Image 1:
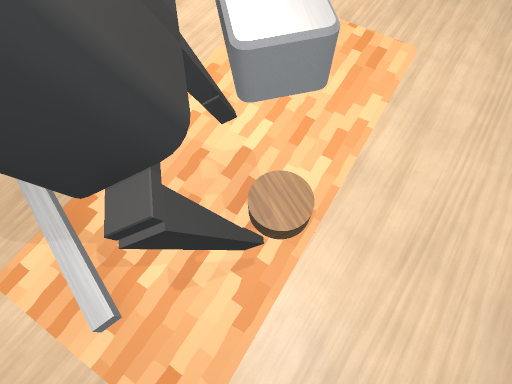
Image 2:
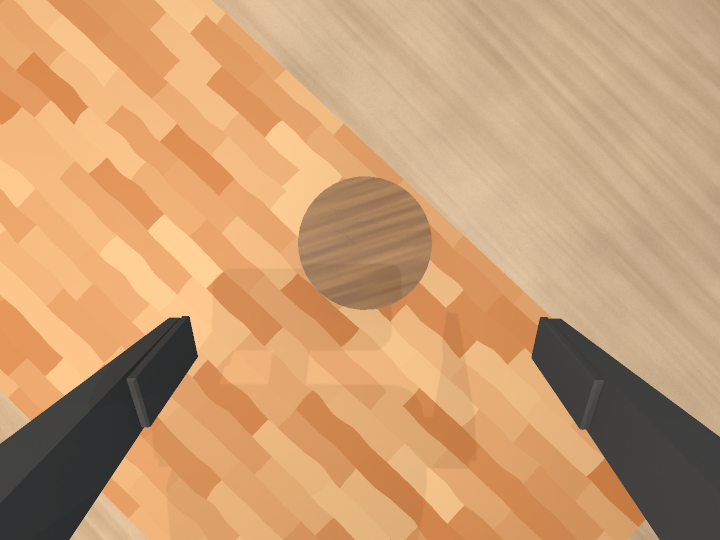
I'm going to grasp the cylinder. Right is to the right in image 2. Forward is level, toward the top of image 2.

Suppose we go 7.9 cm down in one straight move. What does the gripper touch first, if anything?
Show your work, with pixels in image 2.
Path of the gripper's tip: (363, 336) to (363, 312)
Height above the table: 7.4 cm to -0.4 cm
After 7.3 cm, a finger hits the table at (465, 325).
Answer: The table
